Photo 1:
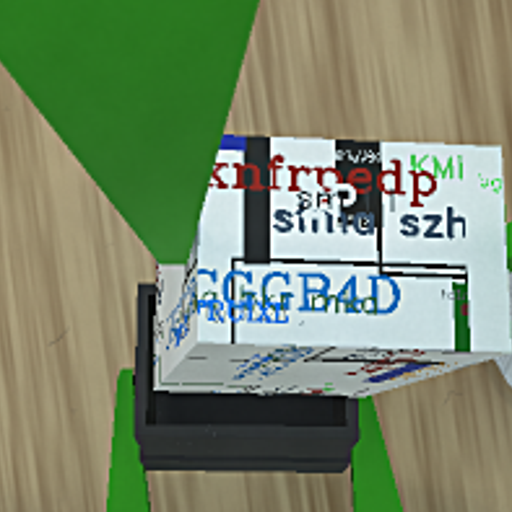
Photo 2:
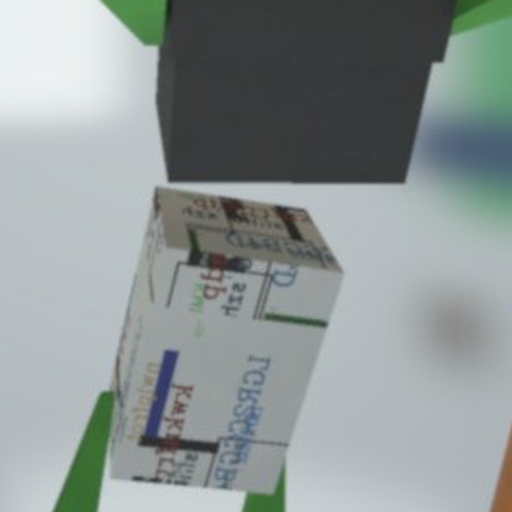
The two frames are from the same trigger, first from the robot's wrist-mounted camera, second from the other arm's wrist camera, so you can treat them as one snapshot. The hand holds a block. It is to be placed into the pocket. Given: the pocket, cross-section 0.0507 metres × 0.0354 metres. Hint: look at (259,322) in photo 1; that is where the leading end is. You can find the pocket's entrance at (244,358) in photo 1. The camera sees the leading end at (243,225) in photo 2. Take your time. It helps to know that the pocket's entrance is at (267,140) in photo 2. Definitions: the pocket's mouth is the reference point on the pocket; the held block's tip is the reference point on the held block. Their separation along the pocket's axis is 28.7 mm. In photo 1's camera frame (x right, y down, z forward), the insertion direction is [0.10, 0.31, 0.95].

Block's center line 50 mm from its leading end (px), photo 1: (312,276)
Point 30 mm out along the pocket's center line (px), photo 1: (245,326)
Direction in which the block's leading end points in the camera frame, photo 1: [-0.06, 0.19, 0.98]
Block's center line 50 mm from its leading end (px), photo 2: (204,370)
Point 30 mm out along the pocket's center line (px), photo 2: (255,232)
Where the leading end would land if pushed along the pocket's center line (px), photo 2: (254,137)
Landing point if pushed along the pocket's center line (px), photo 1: (256,352)

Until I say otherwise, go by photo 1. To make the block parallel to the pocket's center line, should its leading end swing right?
Yes

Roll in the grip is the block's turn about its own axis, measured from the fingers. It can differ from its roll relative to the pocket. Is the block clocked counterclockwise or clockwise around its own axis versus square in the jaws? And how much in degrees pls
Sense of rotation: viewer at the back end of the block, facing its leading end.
0.0 degrees

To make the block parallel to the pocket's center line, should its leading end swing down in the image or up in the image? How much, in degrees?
Down, 6.6 degrees

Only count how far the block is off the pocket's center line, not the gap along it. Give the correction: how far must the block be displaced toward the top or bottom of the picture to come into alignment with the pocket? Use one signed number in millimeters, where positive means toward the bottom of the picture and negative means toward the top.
+1 mm

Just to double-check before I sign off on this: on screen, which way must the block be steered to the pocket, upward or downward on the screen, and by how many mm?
Downward, 1 mm

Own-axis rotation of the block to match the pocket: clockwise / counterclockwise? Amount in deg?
Clockwise, 0.1 degrees

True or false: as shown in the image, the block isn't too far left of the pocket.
True

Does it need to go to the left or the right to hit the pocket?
left
